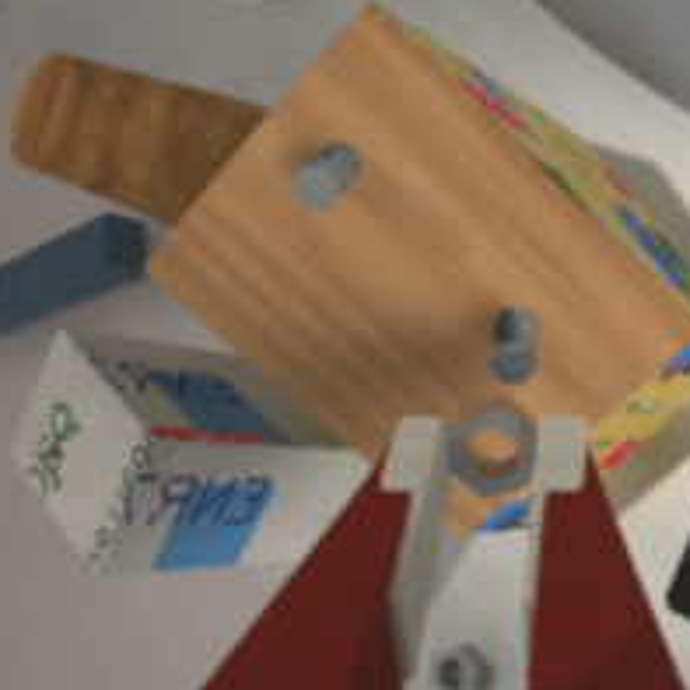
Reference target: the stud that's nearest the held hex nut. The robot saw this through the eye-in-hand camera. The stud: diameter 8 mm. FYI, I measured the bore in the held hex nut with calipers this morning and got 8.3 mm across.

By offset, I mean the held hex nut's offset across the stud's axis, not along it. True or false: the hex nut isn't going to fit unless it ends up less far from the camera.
True

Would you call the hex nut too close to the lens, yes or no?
No

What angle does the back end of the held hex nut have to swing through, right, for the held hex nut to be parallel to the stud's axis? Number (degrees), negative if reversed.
-1
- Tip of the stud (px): (511, 365)
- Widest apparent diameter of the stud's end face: 46 px
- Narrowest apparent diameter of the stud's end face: 42 px
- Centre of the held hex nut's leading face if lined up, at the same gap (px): (506, 413)
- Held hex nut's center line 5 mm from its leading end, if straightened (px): (492, 452)
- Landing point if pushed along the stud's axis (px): (500, 388)
